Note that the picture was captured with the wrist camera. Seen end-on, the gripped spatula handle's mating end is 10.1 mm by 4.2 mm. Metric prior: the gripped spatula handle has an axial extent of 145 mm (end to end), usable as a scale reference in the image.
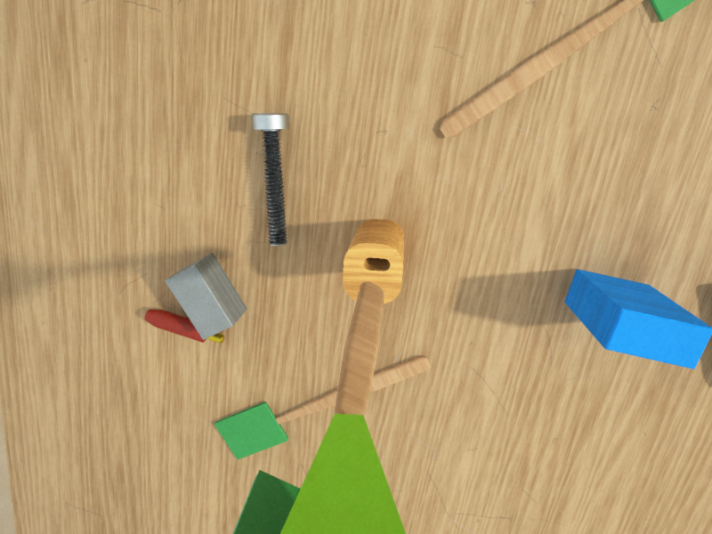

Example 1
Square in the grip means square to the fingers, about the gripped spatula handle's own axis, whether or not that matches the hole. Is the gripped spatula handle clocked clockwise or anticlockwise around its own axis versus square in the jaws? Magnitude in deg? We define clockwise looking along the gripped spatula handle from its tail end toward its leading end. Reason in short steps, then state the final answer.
Across its leading end, its midline runs from (366, 283) to (379, 289)
Square in the fingers, that would run from (365, 286) to (380, 287)
So it's rolled about 24° clockwise
Final answer: 24 deg clockwise
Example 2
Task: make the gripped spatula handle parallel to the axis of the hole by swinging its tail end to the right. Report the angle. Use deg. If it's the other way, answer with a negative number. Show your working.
Leading end at (372, 286)
50 mm back along its center line: (360, 351)
If it were straight, that would be at (360, 344)
The difference has a component of 1.7 px to the right
At about 3.41 px/mm, that's 1.7 / 3.41 = 0.5 mm
Its tail end leans asin(0.5 / 50) = 1° that way, so its leading end points to the left
Final answer: -1
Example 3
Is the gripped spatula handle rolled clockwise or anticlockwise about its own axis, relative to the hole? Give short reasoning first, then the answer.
Across its leading end, its midline runs from (366, 283) to (379, 289)
Matched to the hole, that would run from (365, 286) to (380, 287)
So it's rolled about 24° clockwise
Final answer: Clockwise
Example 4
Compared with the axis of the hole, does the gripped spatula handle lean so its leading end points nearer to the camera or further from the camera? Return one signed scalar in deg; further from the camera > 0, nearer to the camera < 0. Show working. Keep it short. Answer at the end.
Leading end at (372, 286)
50 mm back along its center line: (360, 351)
If it were straight, that would be at (360, 344)
The difference has a component of 7.3 px further from the camera
At about 3.06 px/mm, that's 7.3 / 3.06 = 2.4 mm
Its tail end leans asin(2.4 / 50) = 3° that way, so its leading end points nearer to the camera
Final answer: -3
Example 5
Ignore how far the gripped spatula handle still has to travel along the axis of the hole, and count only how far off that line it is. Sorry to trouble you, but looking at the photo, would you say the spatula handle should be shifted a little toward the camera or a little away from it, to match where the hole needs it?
toward
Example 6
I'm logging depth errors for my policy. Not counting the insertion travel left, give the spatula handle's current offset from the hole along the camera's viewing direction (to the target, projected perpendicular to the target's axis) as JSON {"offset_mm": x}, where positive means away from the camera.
{"offset_mm": 2.0}
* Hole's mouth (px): (376, 264)
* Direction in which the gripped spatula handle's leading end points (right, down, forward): [0.11, -0.34, 0.93]
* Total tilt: 3 deg
